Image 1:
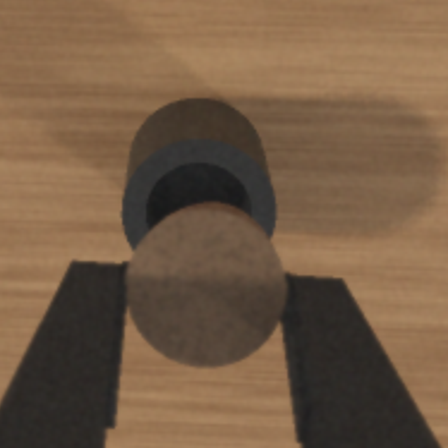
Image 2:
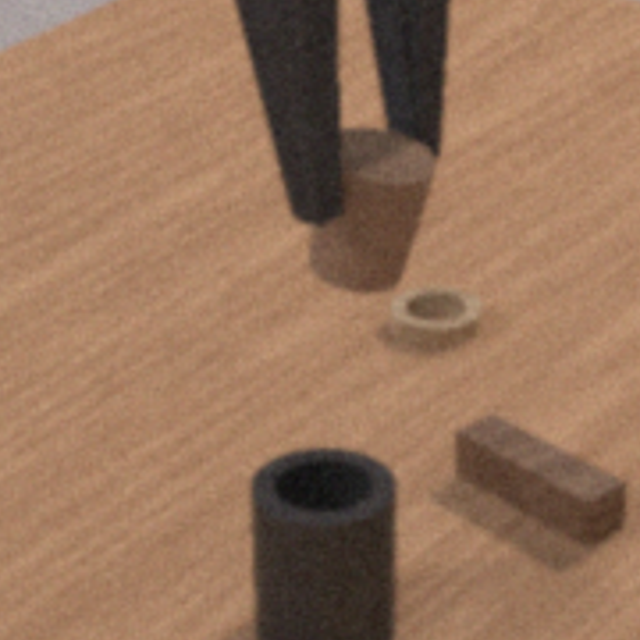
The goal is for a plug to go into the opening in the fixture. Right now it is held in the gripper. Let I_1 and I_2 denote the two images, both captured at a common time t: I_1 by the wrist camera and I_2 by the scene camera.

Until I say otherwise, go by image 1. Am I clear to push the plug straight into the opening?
No. Swing the plug's back end 3° right and 11° to the far side, pivoting on its leading end. Move the plug 0.0017 m left and 0.0090 m to the far side. Then slide it straight in.
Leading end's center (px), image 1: (211, 261)
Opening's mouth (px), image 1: (198, 213)
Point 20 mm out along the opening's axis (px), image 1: (200, 247)
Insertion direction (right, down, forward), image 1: [0.09, -0.30, 0.95]
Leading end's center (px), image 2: (355, 268)
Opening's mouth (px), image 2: (323, 485)
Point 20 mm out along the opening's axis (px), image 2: (321, 399)
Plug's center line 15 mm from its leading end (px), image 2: (369, 200)
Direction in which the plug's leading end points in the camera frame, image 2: [-0.18, 0.82, 0.54]
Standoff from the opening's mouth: 0.0520 m
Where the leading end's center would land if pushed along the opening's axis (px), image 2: (357, 501)
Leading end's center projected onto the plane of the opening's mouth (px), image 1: (204, 168)
